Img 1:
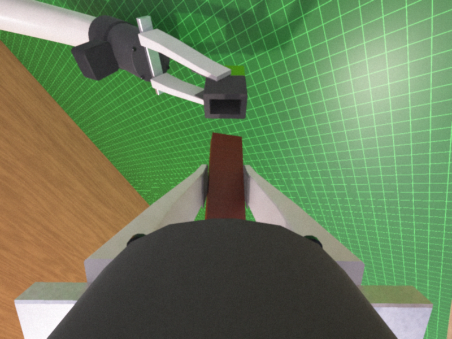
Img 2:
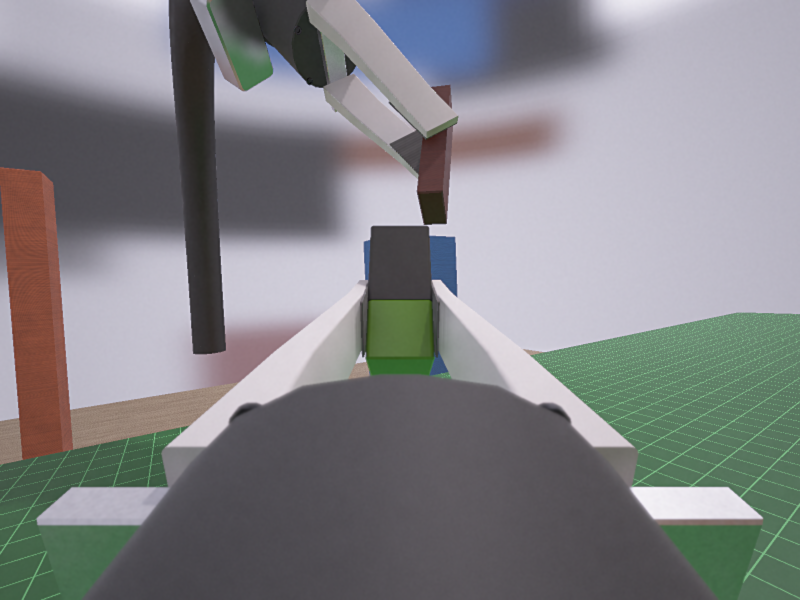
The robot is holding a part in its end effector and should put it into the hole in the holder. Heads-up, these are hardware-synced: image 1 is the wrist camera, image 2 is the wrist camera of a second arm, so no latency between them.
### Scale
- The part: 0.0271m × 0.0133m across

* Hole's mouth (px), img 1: (225, 107)
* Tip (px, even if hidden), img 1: (226, 138)
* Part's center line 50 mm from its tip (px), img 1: (225, 185)
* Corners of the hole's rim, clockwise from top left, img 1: (209, 99), (241, 99), (240, 114), (210, 114)
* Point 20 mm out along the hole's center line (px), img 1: (225, 119)
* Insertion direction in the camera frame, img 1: [0.01, -0.75, 0.66]
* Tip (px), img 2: (432, 209)
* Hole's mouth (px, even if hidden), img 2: (399, 249)
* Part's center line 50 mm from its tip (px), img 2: (438, 142)
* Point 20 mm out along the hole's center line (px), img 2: (399, 217)
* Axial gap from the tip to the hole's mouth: 26 mm
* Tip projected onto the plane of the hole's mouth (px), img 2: (434, 250)
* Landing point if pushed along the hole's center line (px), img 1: (226, 122)
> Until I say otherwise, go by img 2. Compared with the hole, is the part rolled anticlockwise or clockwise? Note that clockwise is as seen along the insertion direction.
Clockwise
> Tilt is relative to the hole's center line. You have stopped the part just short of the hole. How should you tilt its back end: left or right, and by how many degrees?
Left, 6°
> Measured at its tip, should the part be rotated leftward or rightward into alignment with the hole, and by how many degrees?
Rightward, 6°
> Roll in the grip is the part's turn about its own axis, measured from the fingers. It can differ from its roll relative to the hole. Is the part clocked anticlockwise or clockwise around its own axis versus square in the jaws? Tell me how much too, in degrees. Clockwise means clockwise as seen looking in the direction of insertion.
Clockwise, 11 deg
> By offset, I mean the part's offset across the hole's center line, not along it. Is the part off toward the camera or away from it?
away
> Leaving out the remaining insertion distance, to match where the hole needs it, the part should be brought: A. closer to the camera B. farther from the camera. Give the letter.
A
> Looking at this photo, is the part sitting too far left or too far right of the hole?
It's sitting too far right.
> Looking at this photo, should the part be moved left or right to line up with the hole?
It should be moved left.
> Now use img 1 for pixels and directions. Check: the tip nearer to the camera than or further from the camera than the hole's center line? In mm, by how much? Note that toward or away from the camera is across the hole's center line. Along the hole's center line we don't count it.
Further, 17 mm
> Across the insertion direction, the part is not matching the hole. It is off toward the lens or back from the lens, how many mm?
Back from the lens, 17 mm.
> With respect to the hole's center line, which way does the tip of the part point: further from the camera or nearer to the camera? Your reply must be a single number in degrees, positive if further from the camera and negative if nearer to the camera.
-6
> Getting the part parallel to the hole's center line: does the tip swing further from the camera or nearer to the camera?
Further
